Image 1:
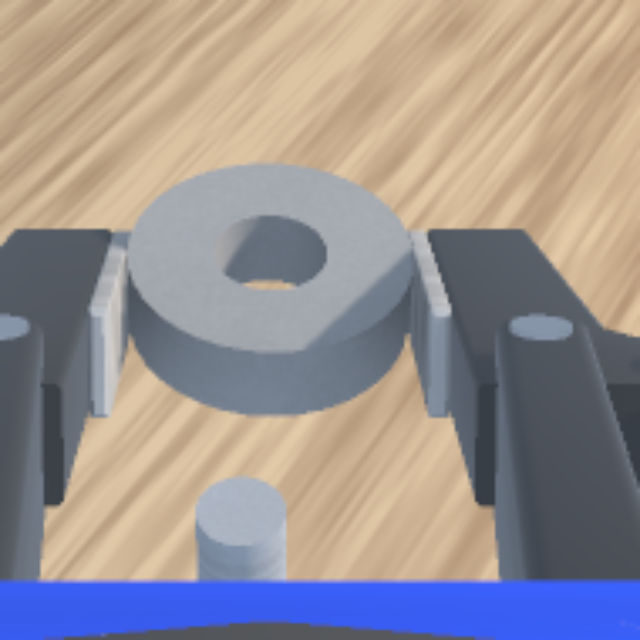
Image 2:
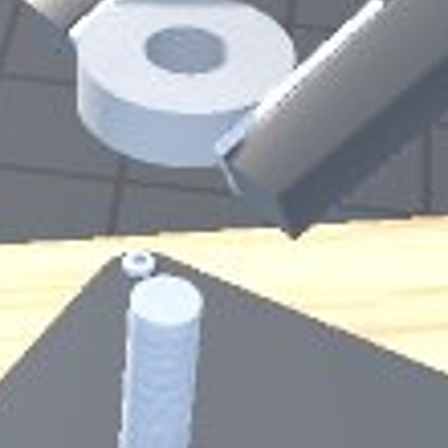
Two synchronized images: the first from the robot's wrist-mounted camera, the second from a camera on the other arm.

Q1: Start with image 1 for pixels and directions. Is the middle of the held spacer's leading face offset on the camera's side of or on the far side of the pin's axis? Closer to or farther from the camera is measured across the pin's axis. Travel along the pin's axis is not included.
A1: Camera's side

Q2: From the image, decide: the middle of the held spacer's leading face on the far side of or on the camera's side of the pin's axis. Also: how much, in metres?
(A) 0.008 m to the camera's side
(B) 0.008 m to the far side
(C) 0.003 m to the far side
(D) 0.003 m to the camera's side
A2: D

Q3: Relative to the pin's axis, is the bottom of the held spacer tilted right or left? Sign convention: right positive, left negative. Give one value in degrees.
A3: -2
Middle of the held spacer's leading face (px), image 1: (268, 317)
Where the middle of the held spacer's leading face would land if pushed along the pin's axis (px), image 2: (168, 279)
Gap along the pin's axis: 0.029 m
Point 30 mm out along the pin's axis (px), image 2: (180, 118)
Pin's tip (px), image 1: (240, 510)
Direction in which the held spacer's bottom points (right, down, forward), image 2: [-0.02, 0.81, 0.59]
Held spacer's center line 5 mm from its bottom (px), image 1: (269, 277)
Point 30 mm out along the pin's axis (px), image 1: (238, 292)
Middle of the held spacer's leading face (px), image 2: (182, 104)

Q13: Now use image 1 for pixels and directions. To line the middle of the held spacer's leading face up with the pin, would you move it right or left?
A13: Left

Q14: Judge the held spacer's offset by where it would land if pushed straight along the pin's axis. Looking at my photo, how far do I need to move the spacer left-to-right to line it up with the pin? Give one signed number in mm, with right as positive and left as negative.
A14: -3 mm

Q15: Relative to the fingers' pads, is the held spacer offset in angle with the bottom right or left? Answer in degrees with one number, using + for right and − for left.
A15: -2
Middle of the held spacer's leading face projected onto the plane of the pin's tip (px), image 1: (268, 530)
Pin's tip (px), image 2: (166, 299)
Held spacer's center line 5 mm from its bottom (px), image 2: (185, 70)

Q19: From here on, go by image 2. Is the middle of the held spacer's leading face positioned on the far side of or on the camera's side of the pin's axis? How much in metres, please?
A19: 0.004 m to the far side
